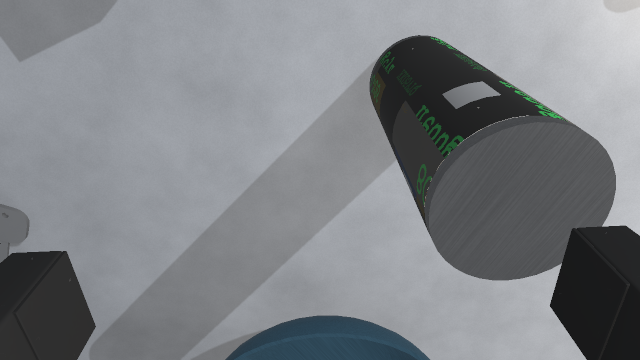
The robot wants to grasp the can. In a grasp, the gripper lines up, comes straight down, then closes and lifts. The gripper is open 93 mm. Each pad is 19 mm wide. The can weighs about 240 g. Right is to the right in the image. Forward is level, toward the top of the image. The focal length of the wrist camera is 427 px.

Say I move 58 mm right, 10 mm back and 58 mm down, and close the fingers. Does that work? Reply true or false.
true

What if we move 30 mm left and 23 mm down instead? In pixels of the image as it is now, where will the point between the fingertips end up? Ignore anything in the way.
[193, 216]
